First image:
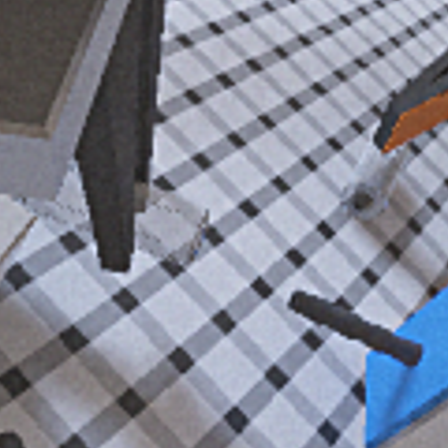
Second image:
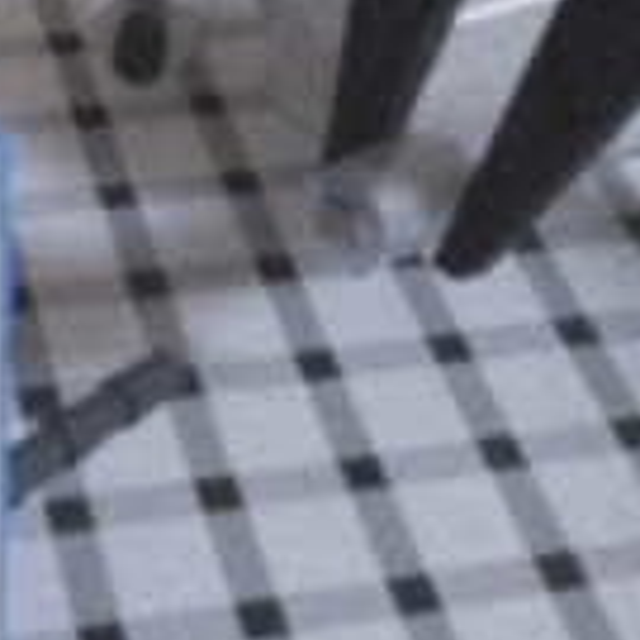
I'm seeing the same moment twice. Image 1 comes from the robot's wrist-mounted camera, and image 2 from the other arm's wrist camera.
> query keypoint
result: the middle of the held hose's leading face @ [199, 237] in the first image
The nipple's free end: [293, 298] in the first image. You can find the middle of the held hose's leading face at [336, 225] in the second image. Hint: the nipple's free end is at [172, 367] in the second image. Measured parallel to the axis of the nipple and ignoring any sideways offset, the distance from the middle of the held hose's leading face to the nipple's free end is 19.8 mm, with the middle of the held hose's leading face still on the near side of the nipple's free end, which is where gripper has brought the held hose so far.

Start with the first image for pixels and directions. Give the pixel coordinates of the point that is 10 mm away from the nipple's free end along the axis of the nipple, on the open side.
[241, 274]

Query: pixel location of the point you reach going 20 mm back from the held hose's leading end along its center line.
[75, 193]

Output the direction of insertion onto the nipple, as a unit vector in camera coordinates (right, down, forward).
[0.89, 0.42, 0.19]

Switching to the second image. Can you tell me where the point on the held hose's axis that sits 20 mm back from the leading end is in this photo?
[473, 162]

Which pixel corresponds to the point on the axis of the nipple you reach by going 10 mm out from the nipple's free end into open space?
[256, 311]

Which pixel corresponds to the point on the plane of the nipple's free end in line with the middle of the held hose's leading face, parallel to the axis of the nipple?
[173, 332]

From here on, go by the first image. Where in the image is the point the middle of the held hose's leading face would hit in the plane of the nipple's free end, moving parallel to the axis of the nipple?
[306, 288]

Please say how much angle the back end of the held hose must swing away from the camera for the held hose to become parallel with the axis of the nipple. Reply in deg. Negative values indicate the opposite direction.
-7

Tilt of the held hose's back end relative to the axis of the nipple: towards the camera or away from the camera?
away

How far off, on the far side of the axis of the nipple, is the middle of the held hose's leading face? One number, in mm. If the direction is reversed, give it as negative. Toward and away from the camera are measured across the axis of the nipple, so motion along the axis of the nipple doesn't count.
-3

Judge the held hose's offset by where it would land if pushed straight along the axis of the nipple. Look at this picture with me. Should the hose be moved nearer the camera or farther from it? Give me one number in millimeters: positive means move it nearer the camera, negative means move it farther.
-3 mm

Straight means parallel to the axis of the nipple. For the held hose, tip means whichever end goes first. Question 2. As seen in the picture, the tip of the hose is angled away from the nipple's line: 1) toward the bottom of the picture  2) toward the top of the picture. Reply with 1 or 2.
2

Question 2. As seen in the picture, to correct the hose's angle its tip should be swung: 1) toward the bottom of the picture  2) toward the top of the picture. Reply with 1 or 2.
1

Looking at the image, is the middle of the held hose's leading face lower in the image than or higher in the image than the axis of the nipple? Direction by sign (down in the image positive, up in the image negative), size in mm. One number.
-2

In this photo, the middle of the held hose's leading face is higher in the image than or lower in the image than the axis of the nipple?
higher

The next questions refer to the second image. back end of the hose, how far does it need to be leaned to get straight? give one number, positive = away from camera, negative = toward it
-7°
